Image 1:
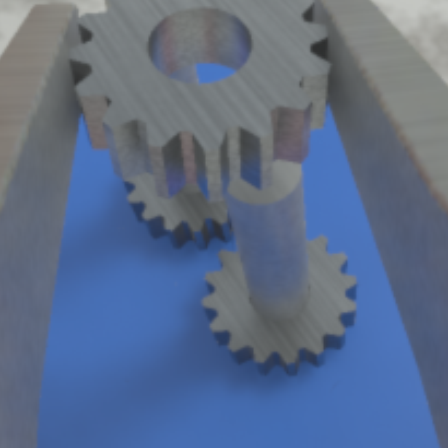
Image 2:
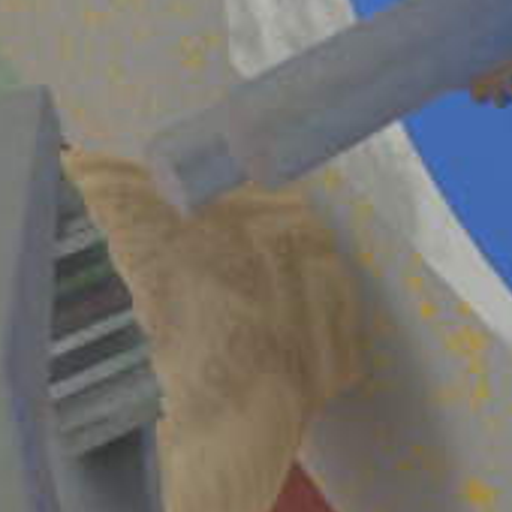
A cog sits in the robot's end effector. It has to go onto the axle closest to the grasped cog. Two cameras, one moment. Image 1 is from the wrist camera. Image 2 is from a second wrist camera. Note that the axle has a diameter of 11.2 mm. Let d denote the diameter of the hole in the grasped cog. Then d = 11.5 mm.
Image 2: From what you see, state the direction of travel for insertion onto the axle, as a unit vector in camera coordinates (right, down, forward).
[0.84, -0.50, 0.23]
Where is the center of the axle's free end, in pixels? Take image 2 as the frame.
(246, 143)
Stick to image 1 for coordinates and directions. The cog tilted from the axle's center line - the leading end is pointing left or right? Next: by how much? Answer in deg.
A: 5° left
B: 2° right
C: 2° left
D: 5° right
A
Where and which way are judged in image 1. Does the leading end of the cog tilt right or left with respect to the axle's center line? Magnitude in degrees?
left, 5°
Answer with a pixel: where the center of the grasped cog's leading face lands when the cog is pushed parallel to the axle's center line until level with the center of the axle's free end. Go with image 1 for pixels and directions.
(222, 177)
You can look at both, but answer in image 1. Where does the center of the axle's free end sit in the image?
(260, 168)
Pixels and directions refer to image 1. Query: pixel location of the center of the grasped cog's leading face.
(204, 99)
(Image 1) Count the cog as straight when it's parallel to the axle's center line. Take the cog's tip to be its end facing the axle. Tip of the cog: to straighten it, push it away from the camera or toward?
Away
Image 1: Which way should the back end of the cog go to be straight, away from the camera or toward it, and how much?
Toward the camera, 5 degrees.
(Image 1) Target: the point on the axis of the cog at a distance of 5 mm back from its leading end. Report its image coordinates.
(201, 71)
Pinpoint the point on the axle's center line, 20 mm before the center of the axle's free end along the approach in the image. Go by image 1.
(248, 87)
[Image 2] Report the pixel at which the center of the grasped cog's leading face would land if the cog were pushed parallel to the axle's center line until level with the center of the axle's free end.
(264, 189)
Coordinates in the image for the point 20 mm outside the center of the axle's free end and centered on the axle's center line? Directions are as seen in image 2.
(74, 240)
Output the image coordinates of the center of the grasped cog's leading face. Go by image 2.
(100, 284)
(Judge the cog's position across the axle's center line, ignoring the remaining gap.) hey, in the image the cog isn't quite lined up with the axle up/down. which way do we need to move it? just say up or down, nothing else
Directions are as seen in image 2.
up
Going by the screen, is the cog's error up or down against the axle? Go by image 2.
The error is down on the screen.
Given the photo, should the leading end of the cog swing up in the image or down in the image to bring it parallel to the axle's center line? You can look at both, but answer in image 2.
up
